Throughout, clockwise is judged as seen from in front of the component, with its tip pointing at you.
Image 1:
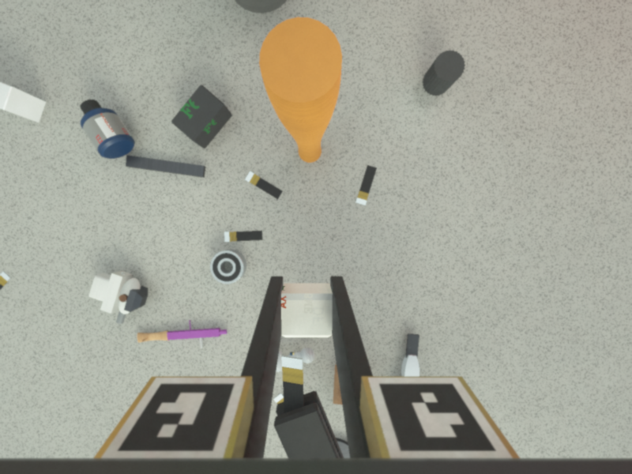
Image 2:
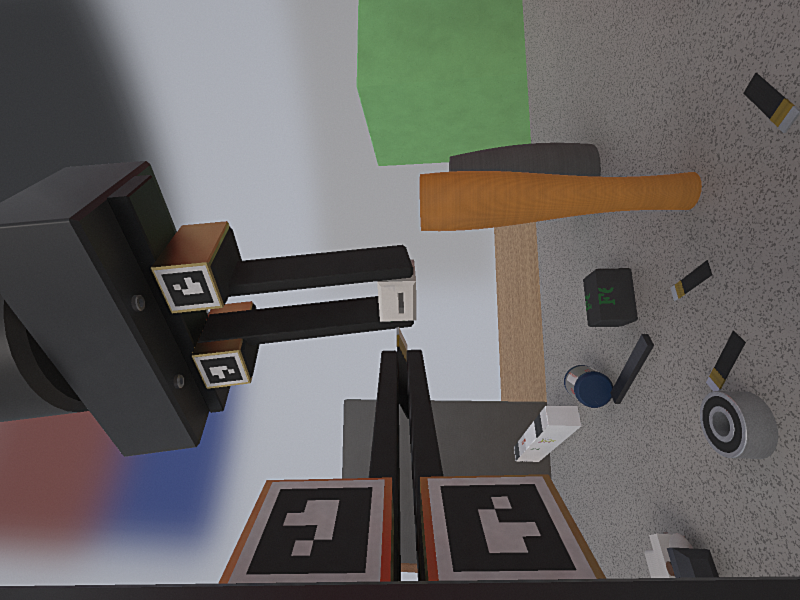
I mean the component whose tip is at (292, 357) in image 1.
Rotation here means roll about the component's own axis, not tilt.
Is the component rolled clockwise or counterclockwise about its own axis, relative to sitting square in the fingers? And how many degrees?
19° clockwise

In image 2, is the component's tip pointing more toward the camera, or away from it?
Away

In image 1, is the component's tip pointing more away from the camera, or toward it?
Toward
